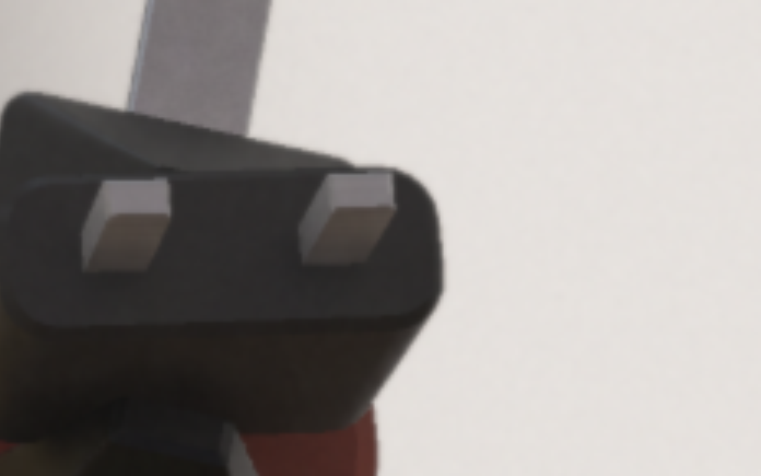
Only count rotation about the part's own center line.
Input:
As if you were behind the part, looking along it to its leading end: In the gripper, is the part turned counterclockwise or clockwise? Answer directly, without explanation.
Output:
Clockwise
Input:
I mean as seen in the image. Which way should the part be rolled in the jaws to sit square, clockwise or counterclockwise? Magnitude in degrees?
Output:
Clockwise, 14.5°
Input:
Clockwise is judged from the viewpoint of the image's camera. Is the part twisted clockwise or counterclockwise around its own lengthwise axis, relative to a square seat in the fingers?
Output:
Counterclockwise
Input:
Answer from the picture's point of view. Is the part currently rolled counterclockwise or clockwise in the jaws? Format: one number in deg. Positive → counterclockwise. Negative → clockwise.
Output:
14.5
